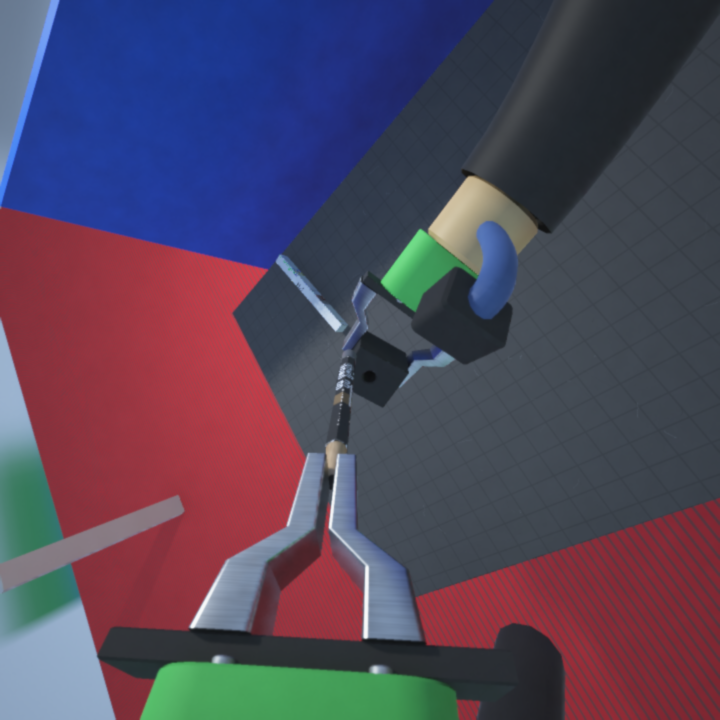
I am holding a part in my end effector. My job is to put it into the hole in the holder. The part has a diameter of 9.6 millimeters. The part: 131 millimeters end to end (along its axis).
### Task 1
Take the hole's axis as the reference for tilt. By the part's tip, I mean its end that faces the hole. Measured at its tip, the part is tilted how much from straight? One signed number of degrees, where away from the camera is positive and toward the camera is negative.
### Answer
+6°
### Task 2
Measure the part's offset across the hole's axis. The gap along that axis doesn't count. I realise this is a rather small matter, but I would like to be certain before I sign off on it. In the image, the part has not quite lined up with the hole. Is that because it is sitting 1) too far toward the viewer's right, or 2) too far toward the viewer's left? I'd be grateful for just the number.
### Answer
2
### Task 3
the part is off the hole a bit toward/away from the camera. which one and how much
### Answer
toward, 21 mm
